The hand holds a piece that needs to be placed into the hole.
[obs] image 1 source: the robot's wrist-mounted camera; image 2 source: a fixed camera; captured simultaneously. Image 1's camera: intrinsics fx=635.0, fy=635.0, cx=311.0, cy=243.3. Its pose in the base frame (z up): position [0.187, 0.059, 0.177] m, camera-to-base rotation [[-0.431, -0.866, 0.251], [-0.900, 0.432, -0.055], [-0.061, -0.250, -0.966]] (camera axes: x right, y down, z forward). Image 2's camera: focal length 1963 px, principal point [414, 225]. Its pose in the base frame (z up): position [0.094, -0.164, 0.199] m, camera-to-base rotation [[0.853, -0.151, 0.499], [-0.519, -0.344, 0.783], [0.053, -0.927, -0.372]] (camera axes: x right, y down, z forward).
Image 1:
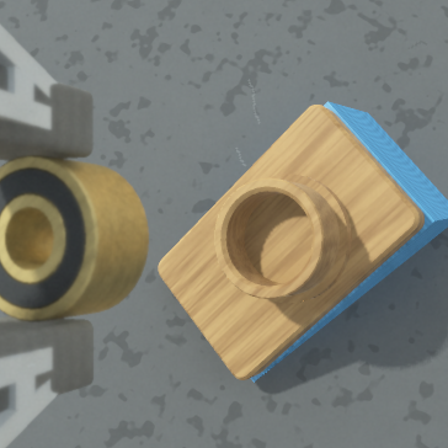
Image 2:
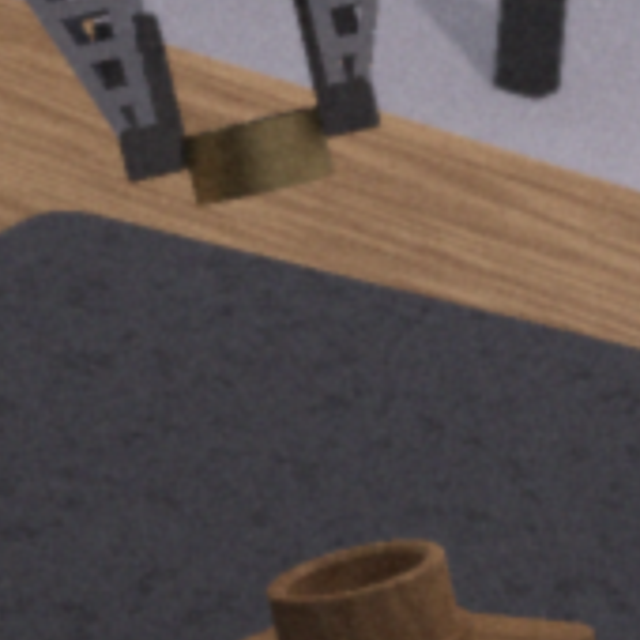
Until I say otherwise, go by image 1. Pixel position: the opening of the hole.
[266, 238]

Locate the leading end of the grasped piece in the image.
[86, 238]

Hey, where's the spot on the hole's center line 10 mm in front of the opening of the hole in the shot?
[246, 238]

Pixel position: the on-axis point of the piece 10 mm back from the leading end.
[32, 238]

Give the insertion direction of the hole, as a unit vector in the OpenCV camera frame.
[0.36, -0.01, 0.93]

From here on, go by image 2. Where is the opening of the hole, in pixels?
[354, 569]

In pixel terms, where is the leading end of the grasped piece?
[265, 189]

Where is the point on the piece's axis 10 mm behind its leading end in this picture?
[250, 124]

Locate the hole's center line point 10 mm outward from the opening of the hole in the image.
[340, 507]

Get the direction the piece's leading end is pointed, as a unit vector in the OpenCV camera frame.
[0.22, 0.97, 0.09]

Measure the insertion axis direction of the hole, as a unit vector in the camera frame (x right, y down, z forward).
[0.22, 0.97, 0.09]

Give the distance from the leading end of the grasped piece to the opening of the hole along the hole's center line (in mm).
60 mm

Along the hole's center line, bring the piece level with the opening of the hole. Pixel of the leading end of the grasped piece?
[354, 569]

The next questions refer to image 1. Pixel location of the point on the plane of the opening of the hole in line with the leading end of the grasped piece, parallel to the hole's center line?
[266, 238]
